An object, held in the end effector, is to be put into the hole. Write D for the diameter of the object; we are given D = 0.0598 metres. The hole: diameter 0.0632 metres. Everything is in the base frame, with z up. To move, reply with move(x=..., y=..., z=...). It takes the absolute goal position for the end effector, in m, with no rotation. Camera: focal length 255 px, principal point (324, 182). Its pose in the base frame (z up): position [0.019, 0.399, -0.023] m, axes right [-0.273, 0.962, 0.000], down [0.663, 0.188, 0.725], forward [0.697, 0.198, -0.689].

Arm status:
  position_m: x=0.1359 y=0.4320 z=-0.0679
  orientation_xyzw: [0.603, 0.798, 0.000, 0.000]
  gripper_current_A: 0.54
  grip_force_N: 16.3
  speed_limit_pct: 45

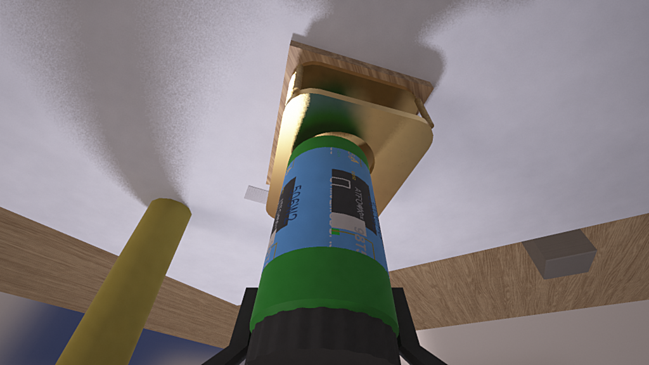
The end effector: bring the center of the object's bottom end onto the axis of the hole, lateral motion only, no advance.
move(x=0.1393, y=0.4384, z=-0.0679)
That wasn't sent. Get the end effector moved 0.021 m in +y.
move(x=0.1359, y=0.4530, z=-0.0679)
